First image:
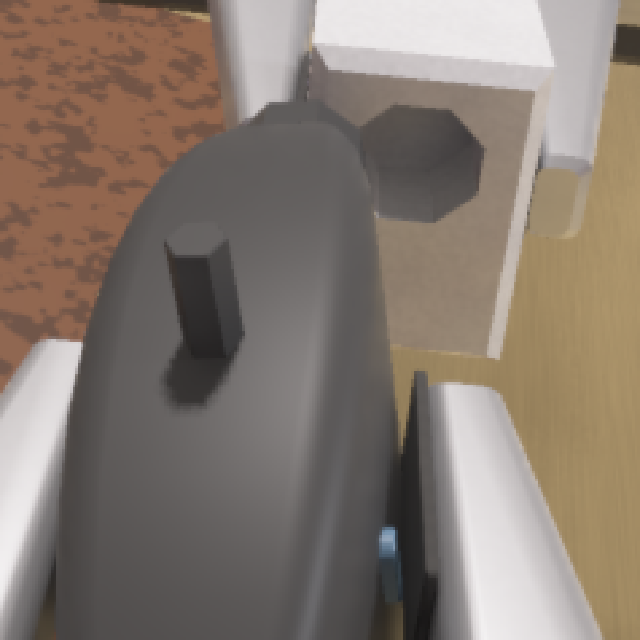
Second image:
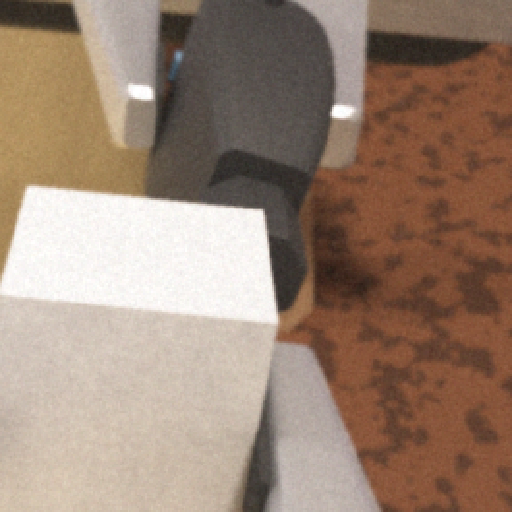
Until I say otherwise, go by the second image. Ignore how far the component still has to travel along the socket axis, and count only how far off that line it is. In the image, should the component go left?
Yes
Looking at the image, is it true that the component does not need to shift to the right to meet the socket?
Yes
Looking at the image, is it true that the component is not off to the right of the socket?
No
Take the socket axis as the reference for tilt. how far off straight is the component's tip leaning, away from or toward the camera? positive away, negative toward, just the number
-2.0°
